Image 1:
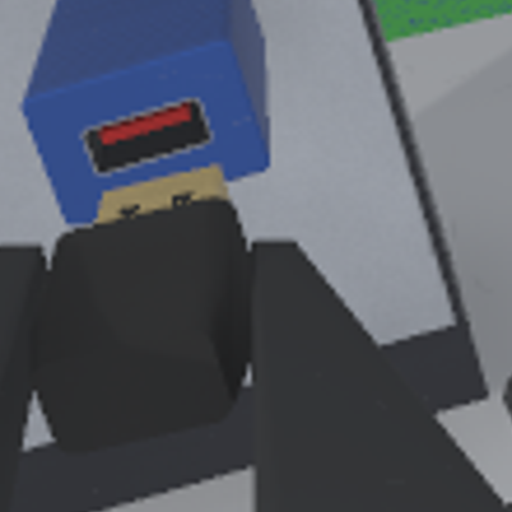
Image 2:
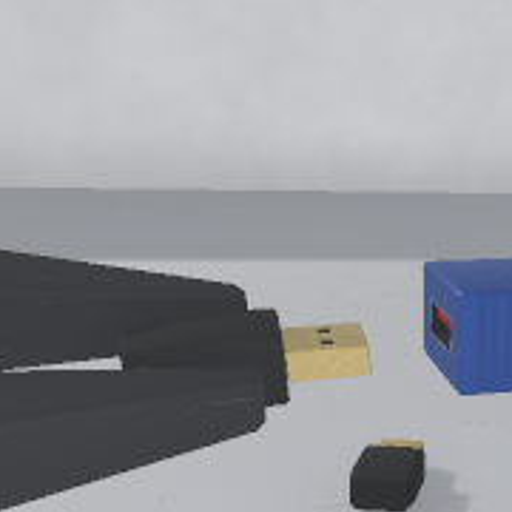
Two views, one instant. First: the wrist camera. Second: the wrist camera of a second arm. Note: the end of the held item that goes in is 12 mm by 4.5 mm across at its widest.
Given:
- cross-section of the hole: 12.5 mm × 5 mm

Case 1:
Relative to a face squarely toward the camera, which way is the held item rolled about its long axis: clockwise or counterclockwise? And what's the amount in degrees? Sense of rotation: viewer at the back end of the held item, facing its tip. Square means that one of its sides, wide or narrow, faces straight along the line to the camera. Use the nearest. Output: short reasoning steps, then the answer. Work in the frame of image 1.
Across its tip, its midline runs from (109, 210) to (225, 182)
Square to the camera, that would run from (106, 186) to (227, 206)
So it's rolled about 26° counterclockwise
=> Counterclockwise, 26 degrees
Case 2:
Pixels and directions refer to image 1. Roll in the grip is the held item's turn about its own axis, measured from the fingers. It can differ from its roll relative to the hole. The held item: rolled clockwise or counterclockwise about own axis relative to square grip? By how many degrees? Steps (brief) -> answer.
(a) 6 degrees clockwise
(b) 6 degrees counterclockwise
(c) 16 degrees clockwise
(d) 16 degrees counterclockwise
Across its tip, its midline runs from (109, 210) to (225, 182)
Square in the fingers, that would run from (106, 196) to (228, 196)
So it's rolled about 16° counterclockwise
=> d
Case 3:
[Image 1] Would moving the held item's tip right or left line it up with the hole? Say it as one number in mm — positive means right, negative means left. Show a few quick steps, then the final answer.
Tip at (167, 196), hole at (147, 136)
Gap along the axis ≈ 12.1 mm
Pushed straight in, it lands at (171, 148)
Its miss has a component of 25.7 px right
Scale that way ≈ 9.53 px/mm
Offset = 25.7 / 9.53 = 2.7 mm
=> -2.7
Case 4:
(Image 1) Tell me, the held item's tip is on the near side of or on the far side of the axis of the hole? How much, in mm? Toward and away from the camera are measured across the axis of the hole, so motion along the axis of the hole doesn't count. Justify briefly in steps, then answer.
Image 1: tip at (167, 196), hole at (147, 136)
Image 2: tip at (365, 347), hole at (440, 326)
Let g be the gap along the axis, d the offset away from image 1's camera, and s the offset to the right in image 1
s ≈ 2.7 mm
In image 1 it looks 5.6 mm out along the axis: 0.39 g + 0.92 d - 0.02 s = 5.6
In image 2 it looks 11.5 mm out along the axis: 0.97 g + 0.15 d - 0.18 s = 11.5
Solving: g = 12.2 mm, d = 1.0 mm
=> Far side, 1.0 mm
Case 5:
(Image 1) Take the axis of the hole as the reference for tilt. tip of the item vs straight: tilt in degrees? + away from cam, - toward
-3°
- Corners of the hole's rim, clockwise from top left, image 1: (83, 132), (196, 98), (211, 140), (98, 173)
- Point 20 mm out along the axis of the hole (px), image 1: (136, 219)
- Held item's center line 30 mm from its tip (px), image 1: (136, 369)
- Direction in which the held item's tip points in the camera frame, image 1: [-0.03, -0.37, 0.93]
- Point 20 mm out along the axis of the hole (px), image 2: (309, 333)
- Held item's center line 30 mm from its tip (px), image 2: (153, 365)
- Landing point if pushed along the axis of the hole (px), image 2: (444, 342)
